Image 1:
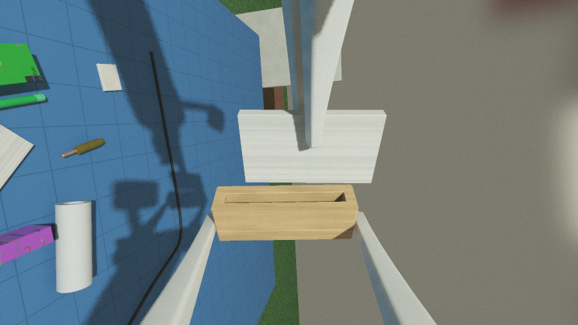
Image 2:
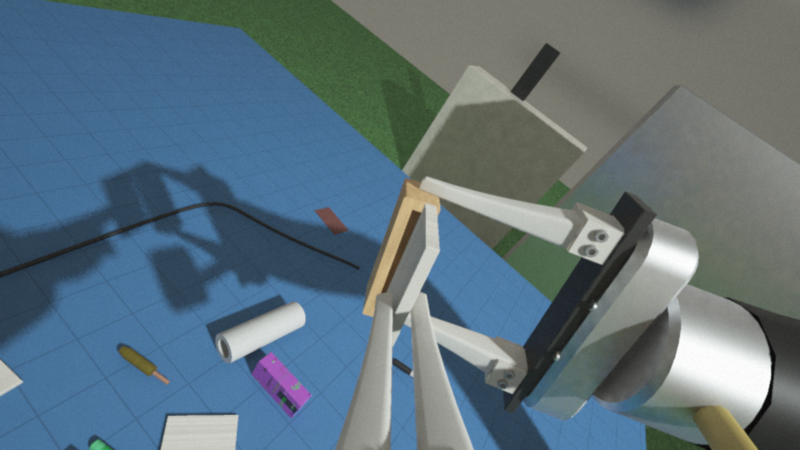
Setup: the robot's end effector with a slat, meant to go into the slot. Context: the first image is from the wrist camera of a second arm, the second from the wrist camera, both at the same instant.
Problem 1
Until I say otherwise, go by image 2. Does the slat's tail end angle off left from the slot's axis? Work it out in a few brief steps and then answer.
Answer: Leading end at [406, 260]
30 mm back along its center line: [402, 303]
If it were straight, that would be at [405, 304]
The difference has a component of 2.7 px left
At about 2.64 px/mm, that's 2.7 / 2.64 = 1.0 mm
Its tail end leans asin(1.0 / 30) = 2° that way, so its leading end points right
So: yes
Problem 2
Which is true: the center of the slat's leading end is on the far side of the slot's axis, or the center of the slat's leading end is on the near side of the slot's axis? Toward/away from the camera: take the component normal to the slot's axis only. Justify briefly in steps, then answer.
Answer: Image 2: leading end at [406, 260], slot at [398, 265]
Image 1: leading end at [307, 179], slot at [284, 197]
Let g be the gap along the axis, d the offset away from image 2's camera, and s the offset to the right in image 2
s ≈ 3.5 mm
In image 2 it looks -2.2 mm out along the axis: 0.56 g + 0.83 d - 0.01 s = -2.2
In image 1 it looks 8.2 mm out along the axis: 0.7 g - 0.2 d - 0.68 s = 8.2
Solving: g = 12.0 mm, d = -10.7 mm
So: near side
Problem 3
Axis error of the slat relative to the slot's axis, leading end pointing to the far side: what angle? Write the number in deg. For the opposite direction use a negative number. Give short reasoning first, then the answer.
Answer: If it were straight, the slat would be seen about 33° from end-on
It's seen about 33° from end-on
Its tail end leans 33 - 33 = 0°
So: 0
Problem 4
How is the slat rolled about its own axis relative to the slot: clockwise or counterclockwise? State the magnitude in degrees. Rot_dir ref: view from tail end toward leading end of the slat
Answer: 2° clockwise
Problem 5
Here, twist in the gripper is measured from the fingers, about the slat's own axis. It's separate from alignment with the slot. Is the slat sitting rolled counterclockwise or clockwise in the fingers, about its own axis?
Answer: clockwise
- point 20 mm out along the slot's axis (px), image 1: [284, 166]
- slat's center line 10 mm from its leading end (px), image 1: [308, 163]
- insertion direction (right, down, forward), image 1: [0.01, 0.79, 0.61]
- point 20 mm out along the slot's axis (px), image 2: [397, 290]
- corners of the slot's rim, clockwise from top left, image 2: [412, 210], [426, 214], [386, 312], [374, 309]
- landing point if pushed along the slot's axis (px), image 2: [406, 246]
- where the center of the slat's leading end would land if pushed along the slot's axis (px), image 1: [306, 197]
